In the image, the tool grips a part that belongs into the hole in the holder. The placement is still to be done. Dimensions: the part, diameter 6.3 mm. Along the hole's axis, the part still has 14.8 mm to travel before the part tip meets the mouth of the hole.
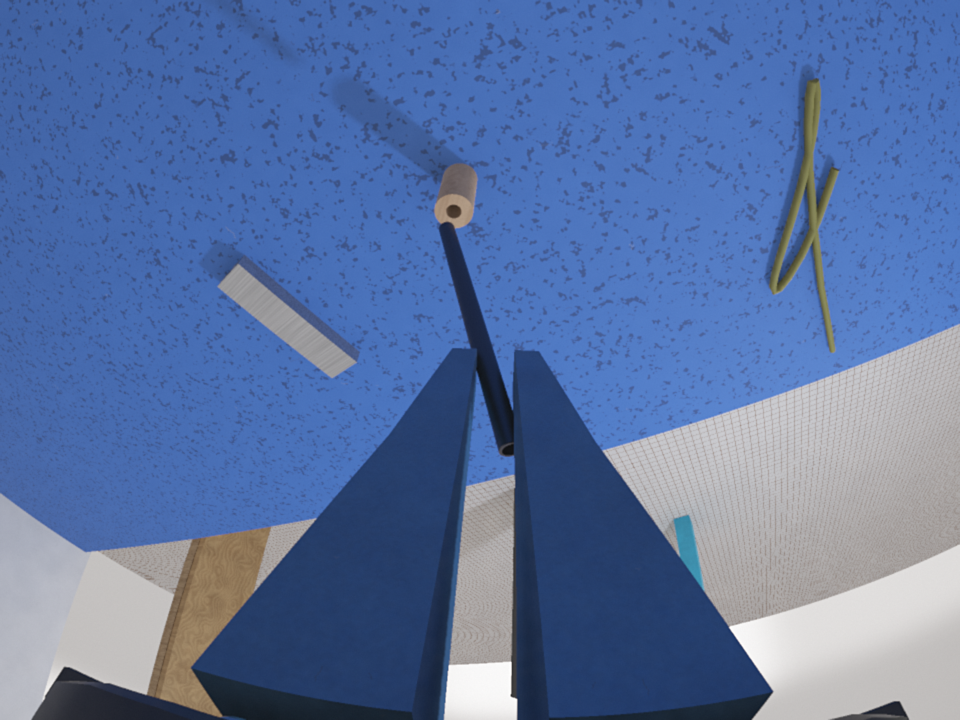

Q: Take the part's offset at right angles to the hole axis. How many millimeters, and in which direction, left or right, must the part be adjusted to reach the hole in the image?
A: 1.5 mm, right

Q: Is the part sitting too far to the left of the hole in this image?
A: Yes

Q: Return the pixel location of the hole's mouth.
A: (453, 211)

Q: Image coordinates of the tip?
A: (446, 228)

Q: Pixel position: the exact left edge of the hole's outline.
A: (445, 210)

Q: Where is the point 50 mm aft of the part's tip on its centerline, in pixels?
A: (469, 305)

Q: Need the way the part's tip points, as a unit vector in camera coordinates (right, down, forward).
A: [-0.20, -0.70, 0.69]

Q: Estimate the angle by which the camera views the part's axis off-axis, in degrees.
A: 31°

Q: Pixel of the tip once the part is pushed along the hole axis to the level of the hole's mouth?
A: (450, 211)
